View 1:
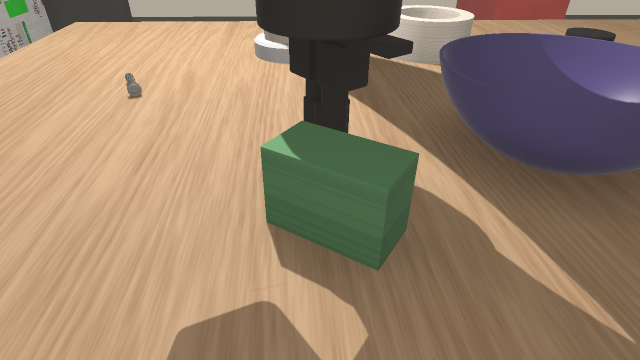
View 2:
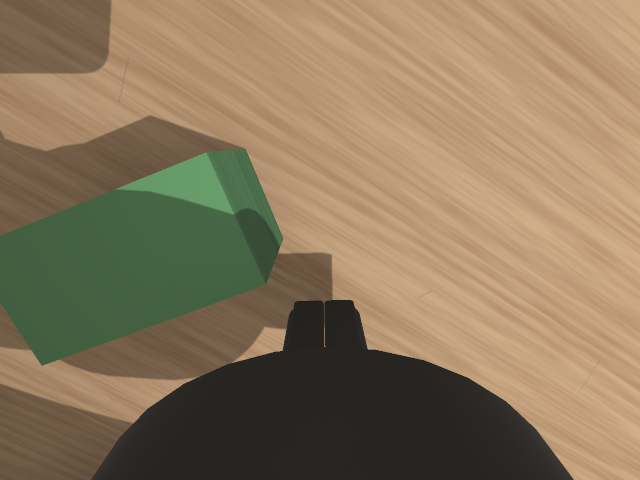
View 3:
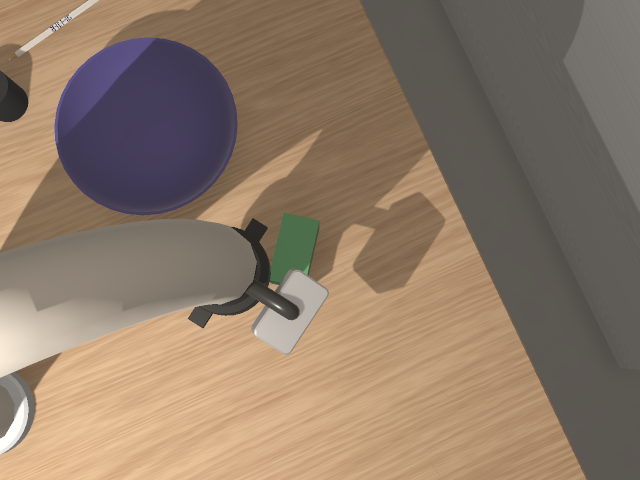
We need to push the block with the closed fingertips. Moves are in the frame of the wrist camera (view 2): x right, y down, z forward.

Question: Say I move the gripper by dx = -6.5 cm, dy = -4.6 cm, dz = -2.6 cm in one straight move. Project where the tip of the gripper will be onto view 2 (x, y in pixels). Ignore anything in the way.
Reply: (109, 193)

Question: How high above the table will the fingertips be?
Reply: 2.8 cm

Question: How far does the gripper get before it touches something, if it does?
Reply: About 2.4 cm
